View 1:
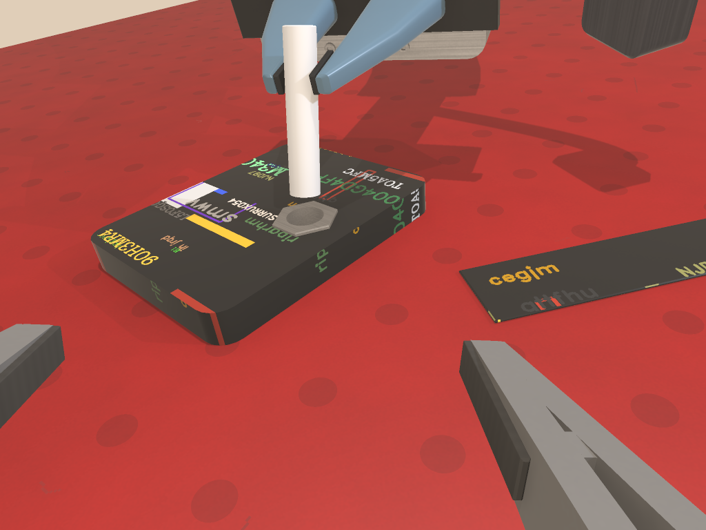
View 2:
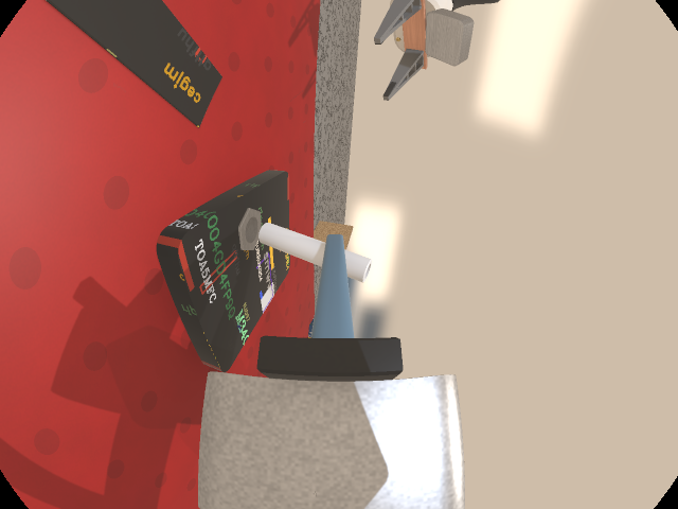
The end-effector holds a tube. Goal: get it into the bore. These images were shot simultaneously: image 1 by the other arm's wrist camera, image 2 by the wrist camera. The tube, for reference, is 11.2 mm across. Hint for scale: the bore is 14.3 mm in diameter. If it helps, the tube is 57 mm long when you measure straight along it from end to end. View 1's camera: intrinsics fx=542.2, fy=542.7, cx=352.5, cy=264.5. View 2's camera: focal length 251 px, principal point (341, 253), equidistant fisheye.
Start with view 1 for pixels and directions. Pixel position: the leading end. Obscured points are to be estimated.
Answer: (305, 193)
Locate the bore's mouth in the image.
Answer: (305, 216)
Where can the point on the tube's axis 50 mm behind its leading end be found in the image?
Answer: (300, 47)
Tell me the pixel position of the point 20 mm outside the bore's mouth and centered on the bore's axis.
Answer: (297, 166)
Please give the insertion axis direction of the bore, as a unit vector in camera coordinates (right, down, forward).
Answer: [0.09, 0.83, 0.56]
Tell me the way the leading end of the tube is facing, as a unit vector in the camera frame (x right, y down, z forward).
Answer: [0.00, 0.92, 0.38]
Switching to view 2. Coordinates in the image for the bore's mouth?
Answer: (252, 230)
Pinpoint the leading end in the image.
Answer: (265, 232)
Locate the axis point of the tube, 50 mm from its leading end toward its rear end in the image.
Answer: (354, 266)
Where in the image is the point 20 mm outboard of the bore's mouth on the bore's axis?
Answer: (285, 235)
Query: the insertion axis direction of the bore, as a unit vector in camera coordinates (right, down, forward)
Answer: [-0.98, -0.17, 0.12]
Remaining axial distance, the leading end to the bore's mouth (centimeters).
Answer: 0.89 cm
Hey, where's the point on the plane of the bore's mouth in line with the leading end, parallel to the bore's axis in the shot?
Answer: (250, 230)
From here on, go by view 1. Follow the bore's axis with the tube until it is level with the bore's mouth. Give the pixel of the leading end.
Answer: (308, 214)
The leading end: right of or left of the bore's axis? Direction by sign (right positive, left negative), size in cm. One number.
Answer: 0.14
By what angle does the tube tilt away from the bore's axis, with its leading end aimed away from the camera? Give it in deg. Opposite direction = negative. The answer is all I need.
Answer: -11
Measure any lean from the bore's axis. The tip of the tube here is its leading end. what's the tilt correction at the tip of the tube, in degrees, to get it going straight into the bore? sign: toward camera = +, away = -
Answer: -11°
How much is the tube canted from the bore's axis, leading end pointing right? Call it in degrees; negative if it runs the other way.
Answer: -7
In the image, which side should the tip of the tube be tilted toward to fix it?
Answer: Right
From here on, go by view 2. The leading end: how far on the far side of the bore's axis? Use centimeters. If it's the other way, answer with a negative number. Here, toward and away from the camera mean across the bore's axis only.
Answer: -0.15
